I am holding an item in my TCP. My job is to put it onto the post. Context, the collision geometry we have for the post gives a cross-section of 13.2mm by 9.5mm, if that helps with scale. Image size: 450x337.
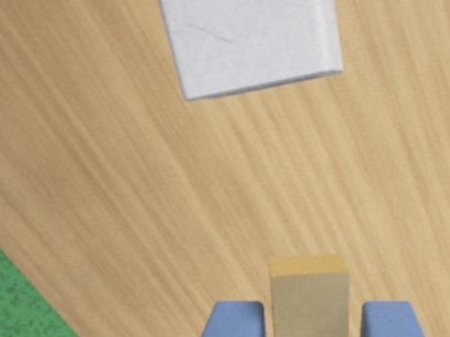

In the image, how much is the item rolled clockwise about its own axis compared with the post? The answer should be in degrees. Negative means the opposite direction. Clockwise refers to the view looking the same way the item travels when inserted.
16

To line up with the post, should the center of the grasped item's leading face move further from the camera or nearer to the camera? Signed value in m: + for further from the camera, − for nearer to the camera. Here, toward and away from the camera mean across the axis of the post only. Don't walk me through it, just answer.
0.008

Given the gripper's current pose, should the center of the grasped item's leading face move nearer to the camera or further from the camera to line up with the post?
Further

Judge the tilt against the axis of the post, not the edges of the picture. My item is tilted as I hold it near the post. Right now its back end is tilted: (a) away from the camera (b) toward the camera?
a

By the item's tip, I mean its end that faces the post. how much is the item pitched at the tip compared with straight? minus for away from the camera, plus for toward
+2°

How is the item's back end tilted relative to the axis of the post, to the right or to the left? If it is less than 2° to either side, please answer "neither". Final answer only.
Left

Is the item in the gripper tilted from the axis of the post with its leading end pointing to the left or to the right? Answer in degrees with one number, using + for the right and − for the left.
9

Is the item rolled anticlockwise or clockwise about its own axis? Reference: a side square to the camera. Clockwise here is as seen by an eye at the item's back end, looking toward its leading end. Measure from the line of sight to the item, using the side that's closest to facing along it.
Clockwise

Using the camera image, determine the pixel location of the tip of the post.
(307, 263)

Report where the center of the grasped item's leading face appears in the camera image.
(268, 86)

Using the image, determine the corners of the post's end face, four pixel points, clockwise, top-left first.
(268, 257), (339, 252), (349, 270), (271, 276)

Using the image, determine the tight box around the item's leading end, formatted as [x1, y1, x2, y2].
[181, 72, 344, 102]

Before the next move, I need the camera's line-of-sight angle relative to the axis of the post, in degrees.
70°

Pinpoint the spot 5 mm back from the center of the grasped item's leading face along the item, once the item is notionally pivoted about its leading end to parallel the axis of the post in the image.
(266, 43)

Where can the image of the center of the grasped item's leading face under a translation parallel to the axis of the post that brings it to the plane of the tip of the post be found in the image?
(279, 281)
